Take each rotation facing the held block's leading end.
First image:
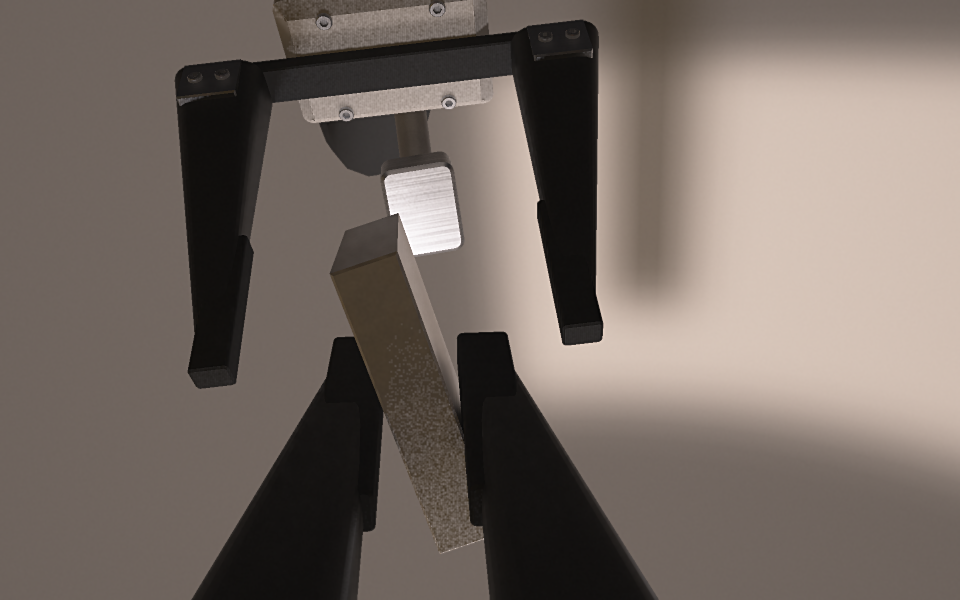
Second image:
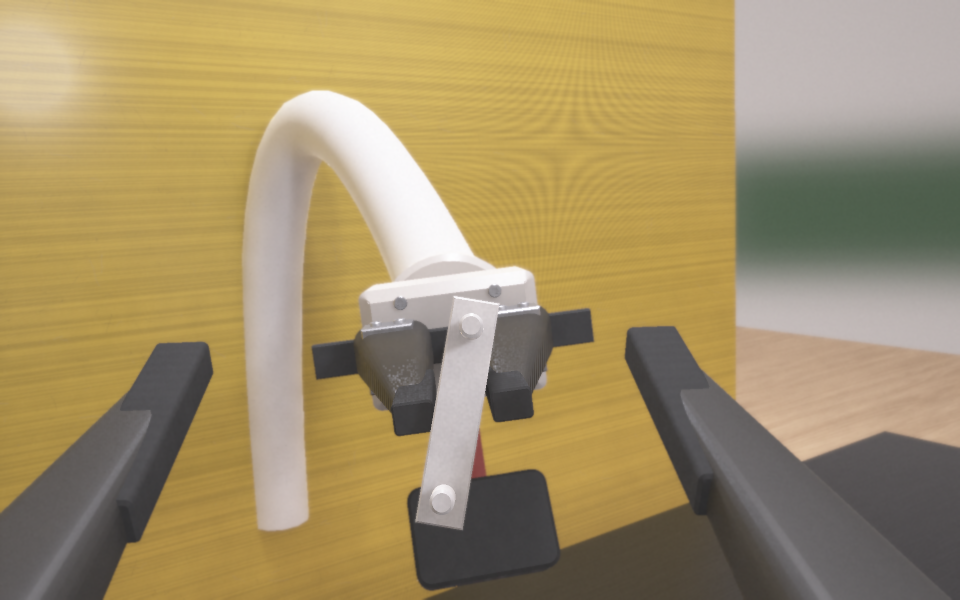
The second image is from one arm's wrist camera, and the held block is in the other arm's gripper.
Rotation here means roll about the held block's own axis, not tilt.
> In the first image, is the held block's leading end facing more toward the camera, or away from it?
Away

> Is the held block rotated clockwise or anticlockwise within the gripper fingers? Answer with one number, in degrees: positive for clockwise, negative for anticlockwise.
17

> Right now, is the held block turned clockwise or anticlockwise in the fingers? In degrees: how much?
Clockwise, 17°
